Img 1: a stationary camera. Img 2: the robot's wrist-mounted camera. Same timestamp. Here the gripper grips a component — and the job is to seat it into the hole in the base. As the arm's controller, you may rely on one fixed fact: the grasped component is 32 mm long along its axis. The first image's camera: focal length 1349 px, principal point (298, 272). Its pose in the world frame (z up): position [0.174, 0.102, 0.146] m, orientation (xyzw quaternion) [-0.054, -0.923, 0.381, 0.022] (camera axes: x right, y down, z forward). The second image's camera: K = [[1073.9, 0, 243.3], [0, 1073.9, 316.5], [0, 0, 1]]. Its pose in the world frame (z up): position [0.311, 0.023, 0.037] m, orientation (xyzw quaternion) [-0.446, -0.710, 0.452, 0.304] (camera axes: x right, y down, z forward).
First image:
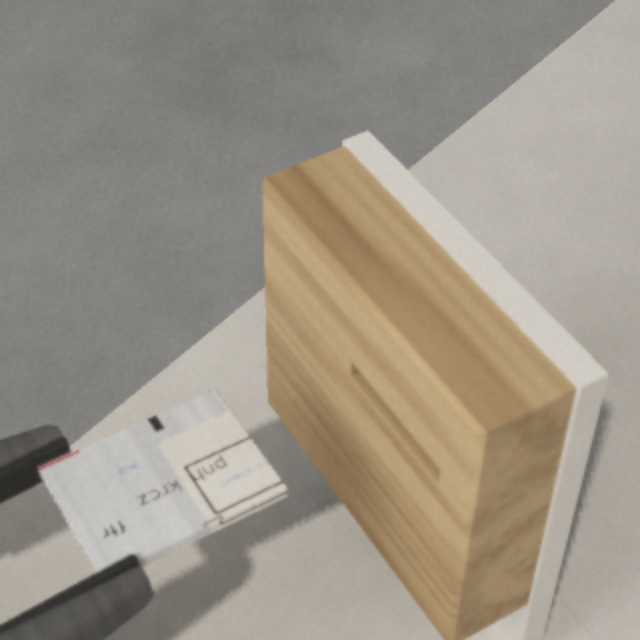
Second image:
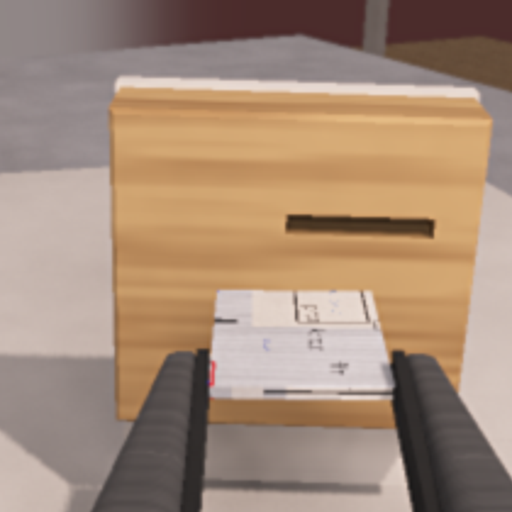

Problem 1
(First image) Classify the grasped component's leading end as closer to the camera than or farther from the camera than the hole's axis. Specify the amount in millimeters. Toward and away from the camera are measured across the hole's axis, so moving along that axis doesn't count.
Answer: 10.7 mm farther

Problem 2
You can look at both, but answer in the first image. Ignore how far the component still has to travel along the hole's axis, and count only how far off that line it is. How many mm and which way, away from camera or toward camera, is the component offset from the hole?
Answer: 10.7 mm away from the camera.
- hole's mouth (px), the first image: (393, 421)
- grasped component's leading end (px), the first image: (250, 440)
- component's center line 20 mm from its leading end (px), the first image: (139, 492)
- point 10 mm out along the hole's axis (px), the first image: (340, 446)
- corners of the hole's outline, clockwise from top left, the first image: (351, 361), (440, 470), (438, 484), (350, 376)
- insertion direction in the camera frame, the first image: [0.86, -0.36, 0.36]
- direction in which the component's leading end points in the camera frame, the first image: [0.86, -0.36, 0.36]
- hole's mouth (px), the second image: (360, 226)
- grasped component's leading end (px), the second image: (293, 296)
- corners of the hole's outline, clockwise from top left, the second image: (286, 214), (435, 219), (433, 239), (285, 234)
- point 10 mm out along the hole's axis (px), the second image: (365, 246)
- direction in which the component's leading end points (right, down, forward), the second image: [0.01, -0.41, 0.91]
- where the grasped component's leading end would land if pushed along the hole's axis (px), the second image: (290, 252)
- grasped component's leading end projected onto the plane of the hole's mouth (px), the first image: (353, 392)
